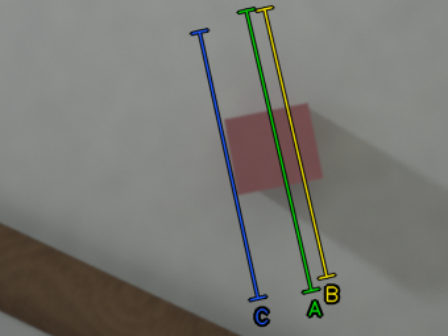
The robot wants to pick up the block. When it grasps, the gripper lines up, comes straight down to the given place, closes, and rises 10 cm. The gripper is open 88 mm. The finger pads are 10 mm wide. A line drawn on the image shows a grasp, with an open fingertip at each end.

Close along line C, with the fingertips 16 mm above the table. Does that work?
Yes
